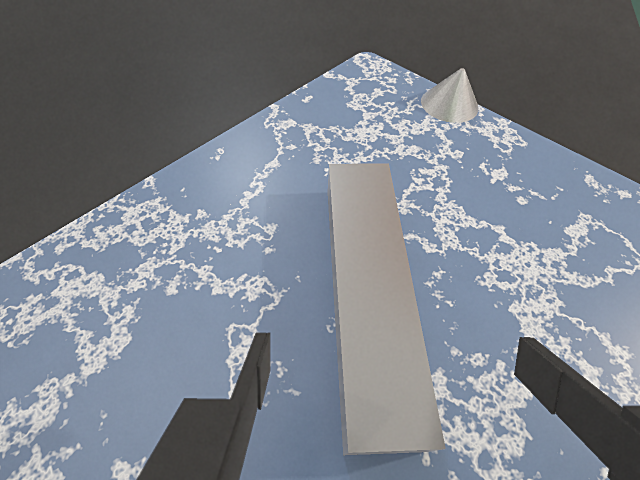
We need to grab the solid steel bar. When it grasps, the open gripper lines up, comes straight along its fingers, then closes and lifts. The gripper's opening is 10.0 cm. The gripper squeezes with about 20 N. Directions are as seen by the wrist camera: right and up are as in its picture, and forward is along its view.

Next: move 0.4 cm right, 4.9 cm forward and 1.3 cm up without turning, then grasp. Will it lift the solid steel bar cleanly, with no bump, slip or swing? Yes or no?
No

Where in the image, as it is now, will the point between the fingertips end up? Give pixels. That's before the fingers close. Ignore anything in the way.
(381, 300)

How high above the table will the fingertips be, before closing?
3.6 cm

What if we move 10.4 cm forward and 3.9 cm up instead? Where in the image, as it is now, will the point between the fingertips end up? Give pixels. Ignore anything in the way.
(362, 249)

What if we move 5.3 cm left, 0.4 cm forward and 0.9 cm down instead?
(265, 371)

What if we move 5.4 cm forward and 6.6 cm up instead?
(373, 204)

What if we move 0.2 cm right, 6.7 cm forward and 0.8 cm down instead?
(372, 330)

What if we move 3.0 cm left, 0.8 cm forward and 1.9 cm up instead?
(319, 302)
